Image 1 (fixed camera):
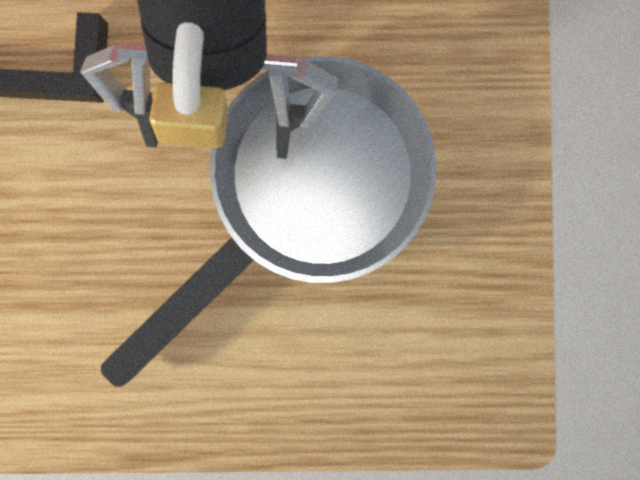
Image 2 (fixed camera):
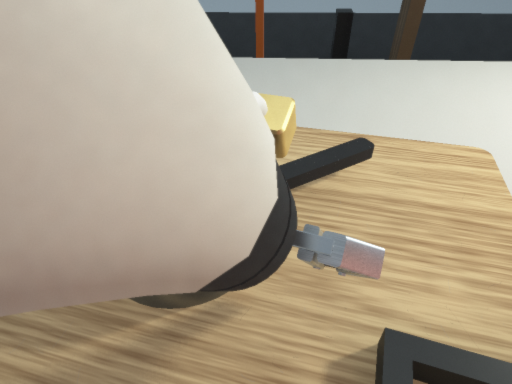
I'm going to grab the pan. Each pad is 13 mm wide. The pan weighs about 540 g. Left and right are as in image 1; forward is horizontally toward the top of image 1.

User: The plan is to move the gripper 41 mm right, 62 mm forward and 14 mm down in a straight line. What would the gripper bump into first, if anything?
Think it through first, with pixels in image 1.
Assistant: Path of the gripper's tip: (217, 146) to (277, 64)
Height above the table: 35 mm to 21 mm
After 55 mm, a finger hits the pan at (322, 61).
Answer: The pan
